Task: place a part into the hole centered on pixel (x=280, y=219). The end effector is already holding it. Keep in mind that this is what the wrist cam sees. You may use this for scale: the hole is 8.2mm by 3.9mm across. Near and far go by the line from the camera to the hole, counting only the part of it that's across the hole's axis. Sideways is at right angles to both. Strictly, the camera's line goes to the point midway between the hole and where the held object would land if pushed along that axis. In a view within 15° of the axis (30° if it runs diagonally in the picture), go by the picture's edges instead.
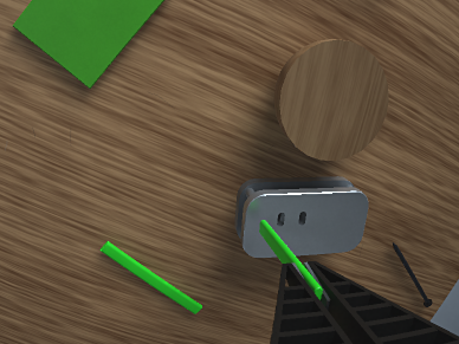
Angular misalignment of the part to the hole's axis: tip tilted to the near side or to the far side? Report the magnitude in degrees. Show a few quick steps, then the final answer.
If it were straight, the part would be seen about 30° from end-on
It's seen about 26° from end-on
Its rear end leans 30 - 26 = 4° to the near side, so its tip points to the far side
So: 4 degrees to the far side
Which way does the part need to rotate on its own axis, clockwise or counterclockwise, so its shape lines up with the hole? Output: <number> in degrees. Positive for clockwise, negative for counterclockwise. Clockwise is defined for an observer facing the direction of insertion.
0
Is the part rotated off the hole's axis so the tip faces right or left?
left
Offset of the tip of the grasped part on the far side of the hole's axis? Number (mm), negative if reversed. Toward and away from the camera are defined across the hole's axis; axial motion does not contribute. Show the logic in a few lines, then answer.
Tip at [262, 226], hole at [280, 219]
Gap along the axis ≈ 8.7 mm
Pushed straight in, it lands at [258, 219]
Its miss has a component of 12.0 px to the near side
Scale that way ≈ 1.63 px/mm
Offset = 12.0 / 1.63 = 7.4 mm
So: -7.4
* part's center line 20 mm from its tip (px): [274, 241]
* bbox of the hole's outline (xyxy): [277, 212, 284, 226]
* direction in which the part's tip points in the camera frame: [-0.02, -0.14, 0.99]
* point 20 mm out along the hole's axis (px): [292, 237]
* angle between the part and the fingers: 6 degrees
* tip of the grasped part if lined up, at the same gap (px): [285, 226]
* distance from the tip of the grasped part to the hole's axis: 12.4 mm
